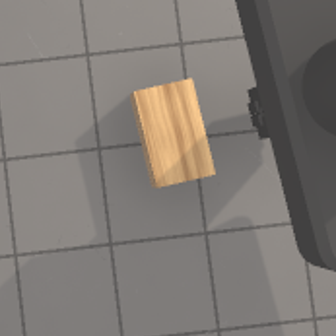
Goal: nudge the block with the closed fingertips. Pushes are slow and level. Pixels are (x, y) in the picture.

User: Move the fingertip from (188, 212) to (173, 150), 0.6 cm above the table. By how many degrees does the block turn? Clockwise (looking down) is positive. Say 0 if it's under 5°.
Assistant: 0
